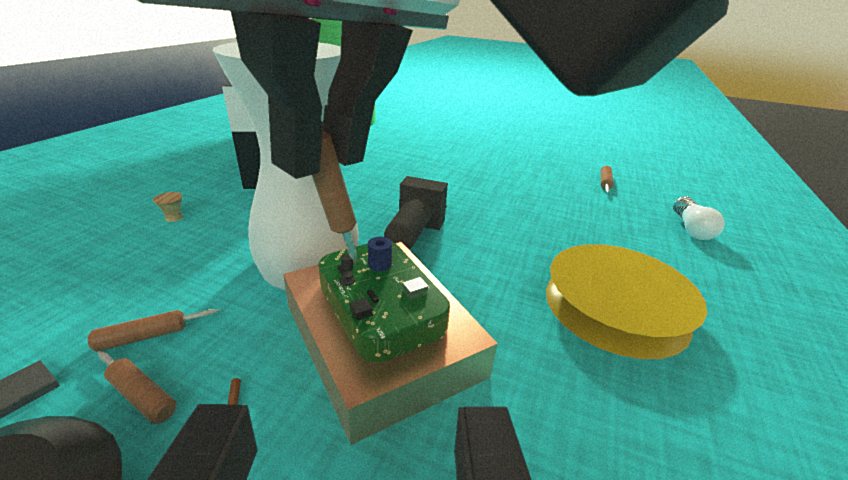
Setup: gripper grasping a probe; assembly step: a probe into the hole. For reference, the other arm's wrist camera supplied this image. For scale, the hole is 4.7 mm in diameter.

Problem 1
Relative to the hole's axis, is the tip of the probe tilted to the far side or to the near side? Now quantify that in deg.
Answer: 3° to the near side

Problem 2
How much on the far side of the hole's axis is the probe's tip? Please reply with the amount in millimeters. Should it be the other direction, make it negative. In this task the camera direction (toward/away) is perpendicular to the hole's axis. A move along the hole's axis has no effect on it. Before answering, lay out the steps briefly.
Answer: Tip at [356, 263], hole at [379, 242]
Gap along the axis ≈ 5.6 mm
Pushed straight in, it lands at [356, 272]
Its miss has a component of 28.8 px to the near side
Scale that way ≈ 1.14 px/mm
Offset = 28.8 / 1.14 = 25.3 mm
Answer: -25.3

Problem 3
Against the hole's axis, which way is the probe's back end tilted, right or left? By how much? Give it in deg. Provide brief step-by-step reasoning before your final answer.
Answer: Tip at [356, 263]
50 mm back along its center line: [323, 162]
If it were straight, that would be at [351, 161]
The difference has a component of 28.4 px left
At about 2.53 px/mm, that's 28.4 / 2.53 = 11.2 mm
Its back end leans asin(11.2 / 50) = 13° that way, so its tip points right
Answer: 13° left

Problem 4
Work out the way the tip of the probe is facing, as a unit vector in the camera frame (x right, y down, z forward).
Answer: [0.18, 0.84, 0.51]
